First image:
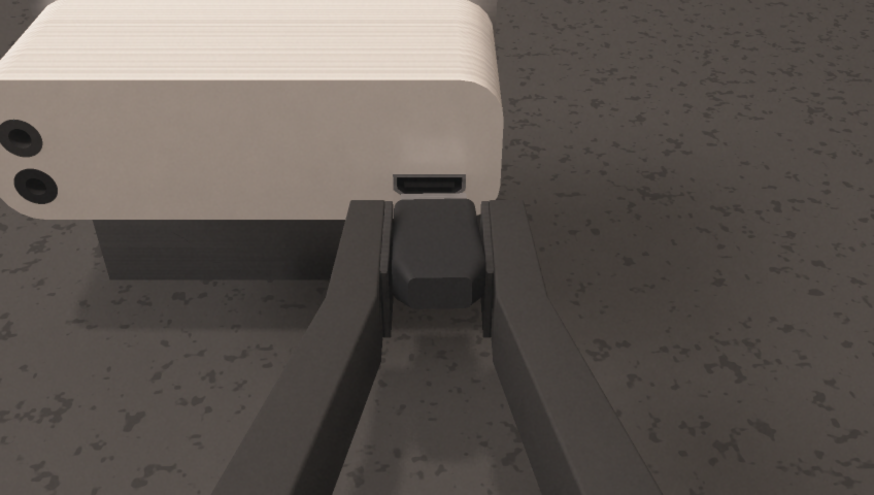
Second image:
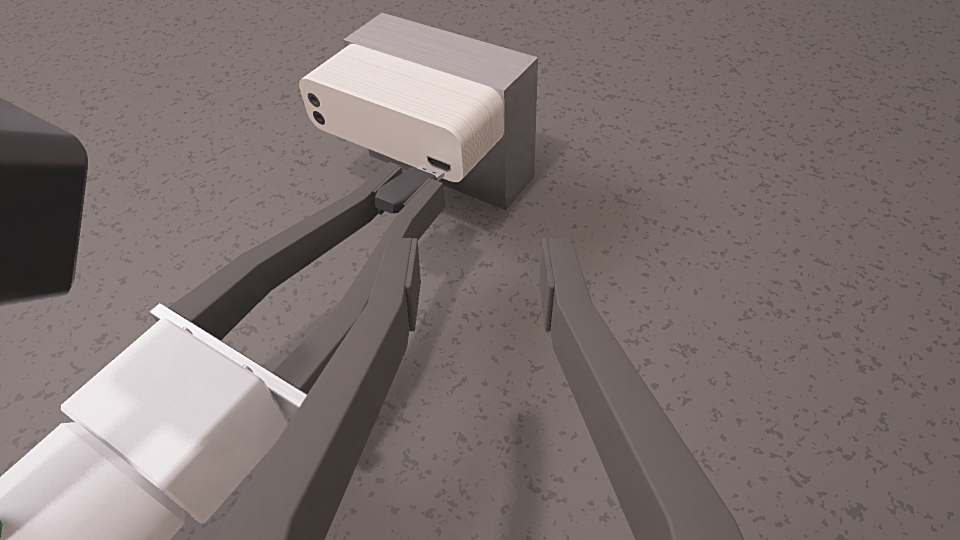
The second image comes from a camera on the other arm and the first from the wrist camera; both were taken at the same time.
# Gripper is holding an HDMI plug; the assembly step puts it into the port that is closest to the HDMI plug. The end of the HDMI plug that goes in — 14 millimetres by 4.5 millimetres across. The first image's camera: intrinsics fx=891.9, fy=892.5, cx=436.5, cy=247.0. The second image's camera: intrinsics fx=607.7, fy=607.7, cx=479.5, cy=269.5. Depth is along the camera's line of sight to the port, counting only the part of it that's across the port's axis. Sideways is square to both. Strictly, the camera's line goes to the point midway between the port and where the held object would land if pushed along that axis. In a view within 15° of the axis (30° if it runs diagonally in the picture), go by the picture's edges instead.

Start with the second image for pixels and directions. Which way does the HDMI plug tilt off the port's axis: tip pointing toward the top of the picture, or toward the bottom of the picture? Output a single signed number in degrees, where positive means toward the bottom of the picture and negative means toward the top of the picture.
7

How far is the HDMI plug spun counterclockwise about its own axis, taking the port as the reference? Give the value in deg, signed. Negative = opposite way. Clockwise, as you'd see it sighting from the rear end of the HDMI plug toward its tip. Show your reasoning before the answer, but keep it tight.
Across its tip, its midline runs from [422, 167] to [444, 175]
Matched to the port, that would run from [422, 167] to [444, 175]
So it's rolled about 0°
So: 0

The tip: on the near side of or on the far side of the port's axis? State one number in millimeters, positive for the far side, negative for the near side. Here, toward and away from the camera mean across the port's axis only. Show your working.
The second image: tip at [433, 171], port at [439, 164]
The first image: tip at [433, 202], port at [429, 186]
Let g be the gap along the axis, d the offset away from the second image's camera, and s the offset downward in the second image
s ≈ 0.7 mm
In the second image it looks 4.7 mm out along the axis: 0.8 g + 0.6 d = 4.7
In the first image it looks 0.9 mm across the axis (right is positive): -0.6 d + 0.8 s = 0.9
Solving: g = 6.3 mm, d = -0.6 mm
So: -0.6

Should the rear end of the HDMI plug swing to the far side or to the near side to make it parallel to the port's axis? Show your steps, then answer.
If it were straight, the HDMI plug would be seen about 54° from end-on
It's seen about 42° from end-on
Its rear end leans 54 - 42 = 12° to the near side, so its tip points to the far side
So: far side

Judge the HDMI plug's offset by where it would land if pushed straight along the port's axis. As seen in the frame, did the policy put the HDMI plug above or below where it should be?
Below

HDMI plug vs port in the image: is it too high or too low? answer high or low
low

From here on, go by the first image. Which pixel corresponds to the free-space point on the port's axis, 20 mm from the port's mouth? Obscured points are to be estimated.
[428, 241]

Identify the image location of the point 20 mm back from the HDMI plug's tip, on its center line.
[436, 239]

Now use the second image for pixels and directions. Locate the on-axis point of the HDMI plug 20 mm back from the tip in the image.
[411, 186]

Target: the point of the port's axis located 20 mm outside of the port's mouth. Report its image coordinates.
[417, 186]

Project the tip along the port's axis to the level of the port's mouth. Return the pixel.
[440, 164]

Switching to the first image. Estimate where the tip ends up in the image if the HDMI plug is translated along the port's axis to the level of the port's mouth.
[433, 186]
